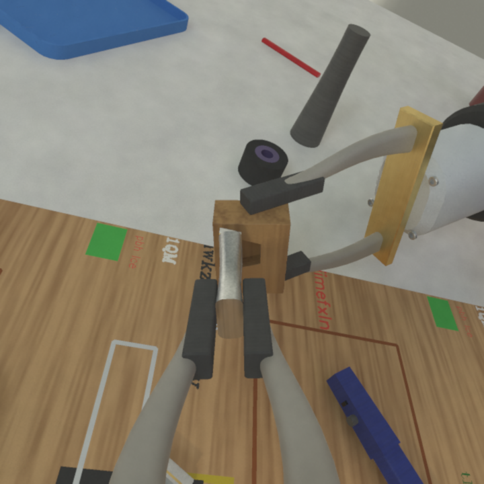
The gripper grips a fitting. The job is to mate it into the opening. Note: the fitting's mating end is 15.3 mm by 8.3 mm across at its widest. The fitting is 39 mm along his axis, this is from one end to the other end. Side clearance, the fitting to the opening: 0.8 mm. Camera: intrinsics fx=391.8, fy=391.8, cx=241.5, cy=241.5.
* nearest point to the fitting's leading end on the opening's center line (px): x=249, y=260
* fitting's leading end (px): x=231, y=241
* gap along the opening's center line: 3 mm
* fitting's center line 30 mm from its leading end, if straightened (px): x=228, y=299
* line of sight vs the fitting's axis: 40°
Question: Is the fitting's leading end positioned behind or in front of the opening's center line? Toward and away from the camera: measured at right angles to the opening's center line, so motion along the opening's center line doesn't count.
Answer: in front
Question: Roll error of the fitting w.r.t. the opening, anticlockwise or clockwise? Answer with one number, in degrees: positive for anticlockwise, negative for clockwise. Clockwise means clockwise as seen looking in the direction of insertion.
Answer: 1
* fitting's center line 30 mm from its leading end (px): x=230, y=297
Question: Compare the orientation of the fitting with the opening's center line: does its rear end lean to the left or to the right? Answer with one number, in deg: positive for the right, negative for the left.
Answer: 2
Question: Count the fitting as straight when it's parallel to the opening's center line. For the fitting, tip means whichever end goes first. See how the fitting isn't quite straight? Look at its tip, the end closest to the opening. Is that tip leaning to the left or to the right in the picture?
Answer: Left
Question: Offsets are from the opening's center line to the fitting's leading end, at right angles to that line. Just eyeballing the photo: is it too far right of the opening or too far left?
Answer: It's too far left.
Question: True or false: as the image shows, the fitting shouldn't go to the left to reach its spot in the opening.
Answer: True
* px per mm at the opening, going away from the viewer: 1.7
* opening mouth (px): x=249, y=254
